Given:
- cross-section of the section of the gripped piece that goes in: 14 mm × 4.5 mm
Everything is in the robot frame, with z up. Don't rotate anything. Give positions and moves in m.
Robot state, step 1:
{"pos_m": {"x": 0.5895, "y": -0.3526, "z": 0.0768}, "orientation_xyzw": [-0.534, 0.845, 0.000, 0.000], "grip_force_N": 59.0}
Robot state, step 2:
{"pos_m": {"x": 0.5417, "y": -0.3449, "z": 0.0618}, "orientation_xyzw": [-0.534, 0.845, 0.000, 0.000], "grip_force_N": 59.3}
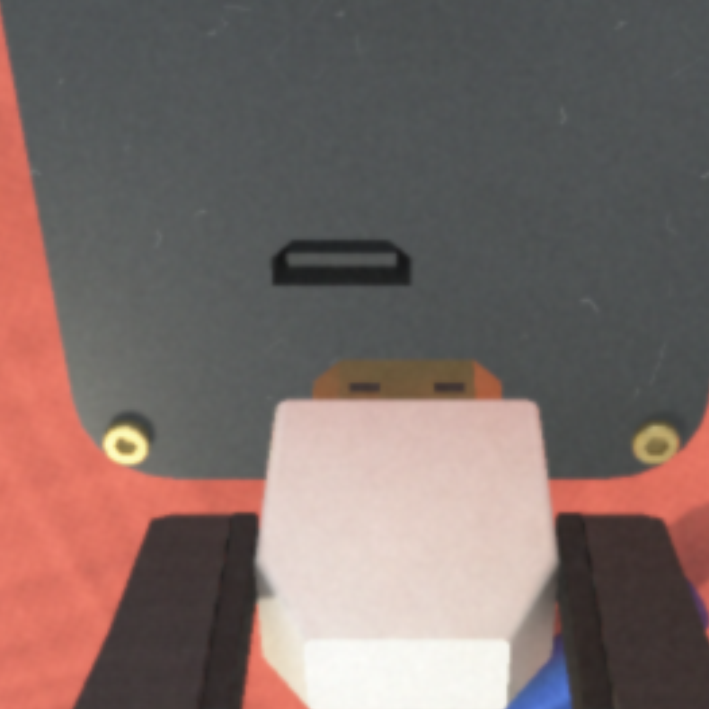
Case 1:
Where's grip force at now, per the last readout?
59.3 N
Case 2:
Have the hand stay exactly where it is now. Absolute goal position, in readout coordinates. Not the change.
{"x": 0.5417, "y": -0.3449, "z": 0.0618}
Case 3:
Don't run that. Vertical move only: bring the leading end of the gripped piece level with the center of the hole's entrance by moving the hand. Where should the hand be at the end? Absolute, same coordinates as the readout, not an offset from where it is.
{"x": 0.5417, "y": -0.3449, "z": 0.0206}
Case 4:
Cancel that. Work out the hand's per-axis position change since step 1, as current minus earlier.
{"x": -0.0478, "y": 0.0077, "z": -0.0150}
